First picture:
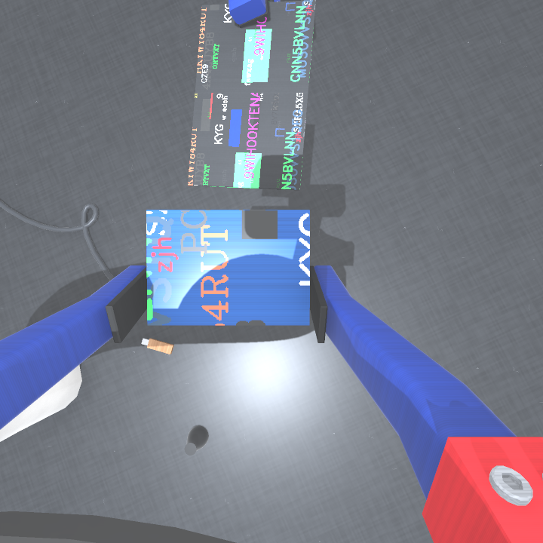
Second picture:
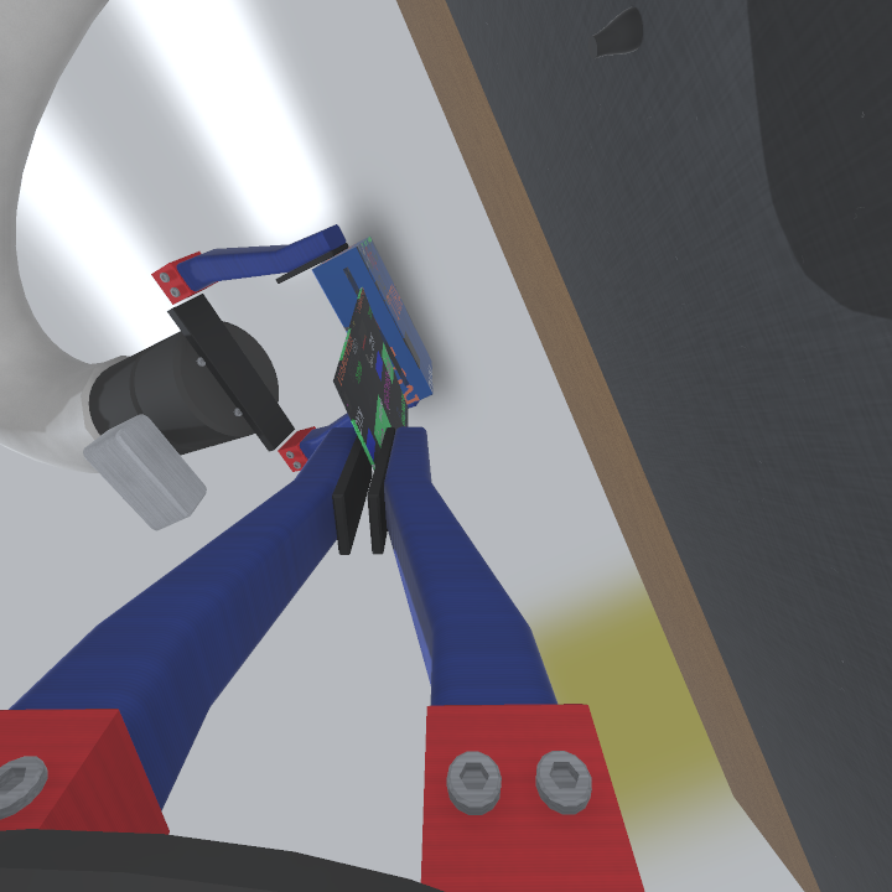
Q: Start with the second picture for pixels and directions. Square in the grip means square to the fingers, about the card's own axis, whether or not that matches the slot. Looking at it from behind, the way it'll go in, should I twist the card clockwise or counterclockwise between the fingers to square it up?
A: clockwise
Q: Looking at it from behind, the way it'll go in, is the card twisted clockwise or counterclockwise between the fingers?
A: counterclockwise
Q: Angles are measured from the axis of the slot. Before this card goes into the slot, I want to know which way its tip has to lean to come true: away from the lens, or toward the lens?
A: Away from the lens
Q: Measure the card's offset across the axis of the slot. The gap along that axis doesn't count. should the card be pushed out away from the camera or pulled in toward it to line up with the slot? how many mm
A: pulled in toward the camera, 3.9 mm
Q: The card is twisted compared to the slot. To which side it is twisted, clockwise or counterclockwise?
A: Clockwise
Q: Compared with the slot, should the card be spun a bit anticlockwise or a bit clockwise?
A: anticlockwise
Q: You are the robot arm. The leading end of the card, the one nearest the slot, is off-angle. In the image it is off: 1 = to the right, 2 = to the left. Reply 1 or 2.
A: 2
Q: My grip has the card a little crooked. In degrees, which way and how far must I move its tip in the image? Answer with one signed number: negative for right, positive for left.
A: -4°
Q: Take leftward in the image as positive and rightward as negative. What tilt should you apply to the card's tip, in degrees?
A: -4°
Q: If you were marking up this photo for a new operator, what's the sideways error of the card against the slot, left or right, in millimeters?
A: Right, 5.6 mm
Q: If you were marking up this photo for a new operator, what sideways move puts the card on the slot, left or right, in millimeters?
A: Left, 5.6 mm
